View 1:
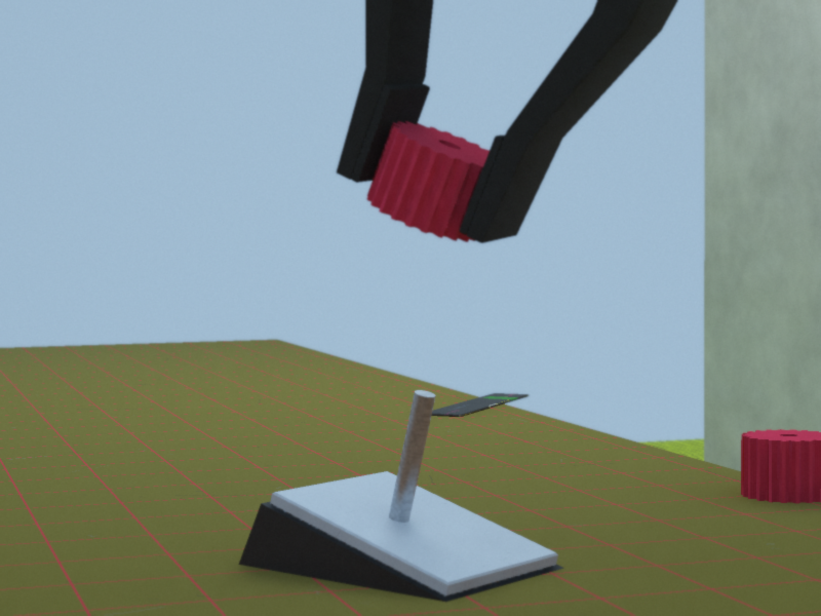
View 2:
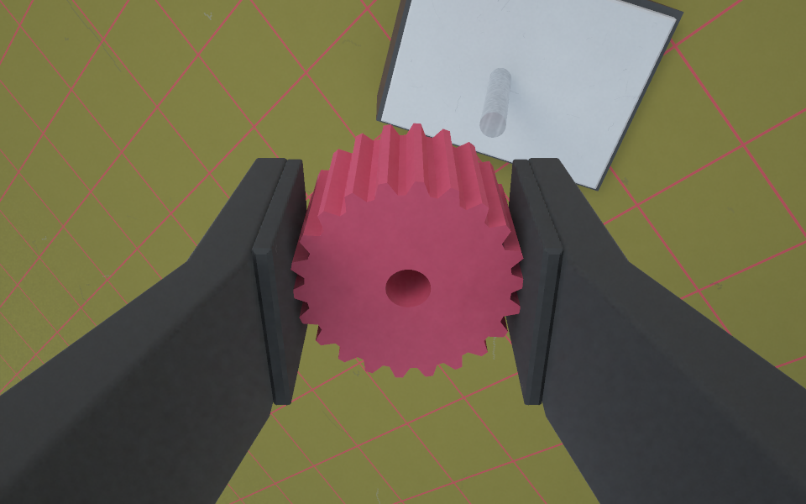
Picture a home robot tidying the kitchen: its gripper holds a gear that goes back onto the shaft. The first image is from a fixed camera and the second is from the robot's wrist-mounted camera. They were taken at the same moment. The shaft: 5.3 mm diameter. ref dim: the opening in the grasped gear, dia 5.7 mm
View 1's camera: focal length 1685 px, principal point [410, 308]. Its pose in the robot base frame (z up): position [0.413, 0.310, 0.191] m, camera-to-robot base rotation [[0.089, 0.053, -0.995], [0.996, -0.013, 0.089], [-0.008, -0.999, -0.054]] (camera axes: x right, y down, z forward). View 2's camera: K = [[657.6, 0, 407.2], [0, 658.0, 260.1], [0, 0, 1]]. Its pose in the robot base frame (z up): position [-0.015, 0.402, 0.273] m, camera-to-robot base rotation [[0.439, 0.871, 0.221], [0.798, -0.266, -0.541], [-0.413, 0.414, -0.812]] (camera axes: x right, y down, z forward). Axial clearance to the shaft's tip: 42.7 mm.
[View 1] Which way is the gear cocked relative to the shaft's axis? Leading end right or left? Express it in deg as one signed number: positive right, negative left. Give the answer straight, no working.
-9
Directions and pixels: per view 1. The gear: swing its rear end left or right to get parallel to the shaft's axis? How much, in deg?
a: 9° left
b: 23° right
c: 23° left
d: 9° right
a
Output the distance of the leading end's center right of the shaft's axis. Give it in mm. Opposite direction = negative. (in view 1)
-9.4
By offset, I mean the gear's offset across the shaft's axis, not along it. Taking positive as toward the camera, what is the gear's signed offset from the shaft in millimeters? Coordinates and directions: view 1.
-4.1 mm
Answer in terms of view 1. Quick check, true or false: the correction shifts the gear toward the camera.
True
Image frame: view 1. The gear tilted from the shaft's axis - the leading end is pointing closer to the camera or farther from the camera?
Farther
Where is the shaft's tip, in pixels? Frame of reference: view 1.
[425, 393]
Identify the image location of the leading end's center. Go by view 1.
[422, 216]
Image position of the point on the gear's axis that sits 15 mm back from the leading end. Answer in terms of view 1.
[443, 160]
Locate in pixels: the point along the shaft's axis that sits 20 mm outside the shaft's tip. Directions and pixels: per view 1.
[441, 316]
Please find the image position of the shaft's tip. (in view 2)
[492, 125]
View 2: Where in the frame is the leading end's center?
[408, 217]
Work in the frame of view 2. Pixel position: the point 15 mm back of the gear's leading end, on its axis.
[408, 271]
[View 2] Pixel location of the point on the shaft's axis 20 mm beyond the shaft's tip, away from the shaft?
[486, 163]
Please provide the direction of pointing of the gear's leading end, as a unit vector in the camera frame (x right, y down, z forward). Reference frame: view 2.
[0.00, -0.52, 0.85]
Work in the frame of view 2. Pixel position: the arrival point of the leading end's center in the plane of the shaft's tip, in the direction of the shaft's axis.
[442, 121]
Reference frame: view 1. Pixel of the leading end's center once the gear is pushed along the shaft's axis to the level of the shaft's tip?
[389, 381]
